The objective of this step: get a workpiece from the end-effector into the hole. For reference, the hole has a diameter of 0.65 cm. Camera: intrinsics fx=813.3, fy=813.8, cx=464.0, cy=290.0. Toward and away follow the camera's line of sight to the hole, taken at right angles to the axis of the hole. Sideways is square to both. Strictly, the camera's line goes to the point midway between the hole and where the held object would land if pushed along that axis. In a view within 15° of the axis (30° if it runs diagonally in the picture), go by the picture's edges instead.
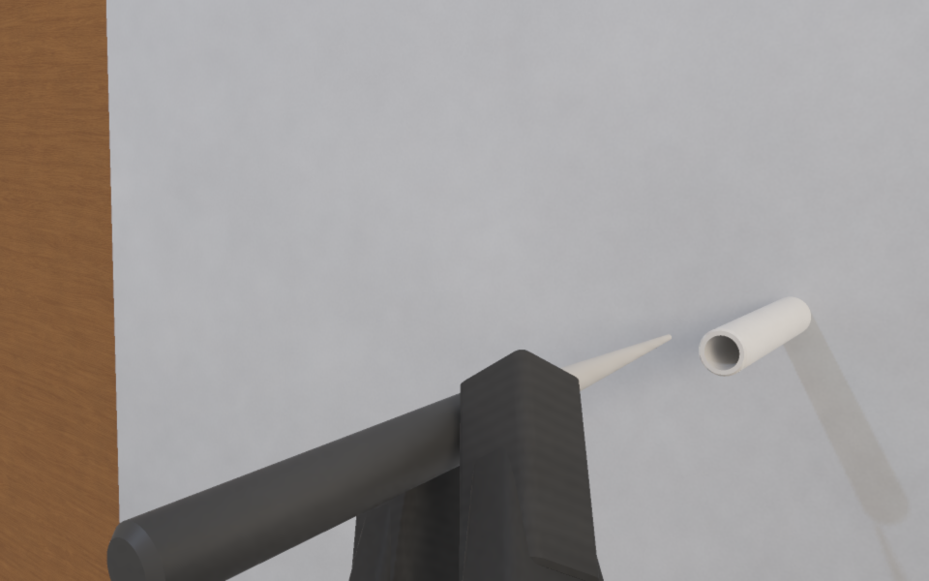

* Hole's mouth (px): (721, 352)
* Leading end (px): (668, 337)
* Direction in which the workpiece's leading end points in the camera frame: [0.61, -0.14, 0.78]
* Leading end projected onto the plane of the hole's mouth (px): (690, 328)
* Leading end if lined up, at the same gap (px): (701, 363)
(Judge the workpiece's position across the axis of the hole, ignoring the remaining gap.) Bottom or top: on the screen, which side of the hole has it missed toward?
top
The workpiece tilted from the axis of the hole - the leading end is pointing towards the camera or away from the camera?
Towards
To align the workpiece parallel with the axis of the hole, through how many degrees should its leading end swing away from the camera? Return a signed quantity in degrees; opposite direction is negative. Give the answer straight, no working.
+3
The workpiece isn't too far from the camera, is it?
Yes, it is.
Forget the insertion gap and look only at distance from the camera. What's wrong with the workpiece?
Too far from the camera.
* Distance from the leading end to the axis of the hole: 7.3 mm
